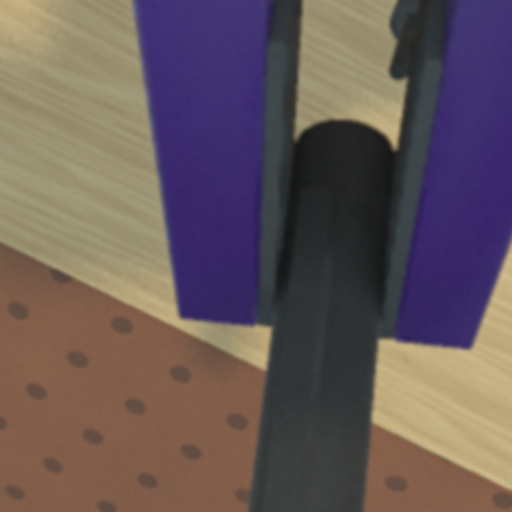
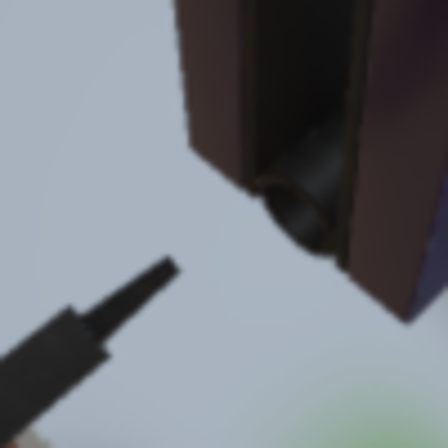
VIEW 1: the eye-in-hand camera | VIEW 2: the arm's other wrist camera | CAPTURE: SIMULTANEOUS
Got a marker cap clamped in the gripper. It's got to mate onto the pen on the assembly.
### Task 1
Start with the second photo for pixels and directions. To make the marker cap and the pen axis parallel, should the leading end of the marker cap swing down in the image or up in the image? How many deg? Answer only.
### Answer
2.5 deg up
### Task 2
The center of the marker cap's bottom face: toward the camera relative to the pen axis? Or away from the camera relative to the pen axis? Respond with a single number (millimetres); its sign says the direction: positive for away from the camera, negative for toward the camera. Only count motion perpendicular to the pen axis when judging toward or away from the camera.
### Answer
1.6
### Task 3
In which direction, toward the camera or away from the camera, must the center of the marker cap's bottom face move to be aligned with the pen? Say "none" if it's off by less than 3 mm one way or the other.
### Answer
none
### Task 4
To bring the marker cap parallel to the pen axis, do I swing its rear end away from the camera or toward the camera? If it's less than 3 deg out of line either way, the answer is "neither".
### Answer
Toward
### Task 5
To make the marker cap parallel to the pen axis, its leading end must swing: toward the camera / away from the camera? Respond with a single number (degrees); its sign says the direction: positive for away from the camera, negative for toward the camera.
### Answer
19.7
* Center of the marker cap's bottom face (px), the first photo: (344, 148)
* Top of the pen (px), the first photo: (397, 72)
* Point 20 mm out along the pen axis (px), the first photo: (350, 185)
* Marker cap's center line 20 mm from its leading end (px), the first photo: (326, 325)
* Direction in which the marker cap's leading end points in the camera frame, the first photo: [0.09, -0.86, 0.51]
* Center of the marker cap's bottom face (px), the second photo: (295, 217)
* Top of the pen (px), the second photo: (175, 263)
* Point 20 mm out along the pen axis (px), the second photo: (355, 120)
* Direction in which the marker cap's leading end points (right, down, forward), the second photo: [-0.67, 0.62, -0.41]
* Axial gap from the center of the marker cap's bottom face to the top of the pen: 10.7 mm
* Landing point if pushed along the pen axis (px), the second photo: (199, 293)
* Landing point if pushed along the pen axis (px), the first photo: (370, 90)
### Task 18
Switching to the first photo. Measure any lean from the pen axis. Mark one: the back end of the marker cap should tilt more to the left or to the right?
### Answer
left
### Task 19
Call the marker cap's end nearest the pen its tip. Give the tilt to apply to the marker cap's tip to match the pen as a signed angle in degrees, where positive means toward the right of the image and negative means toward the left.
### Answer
+13.5°
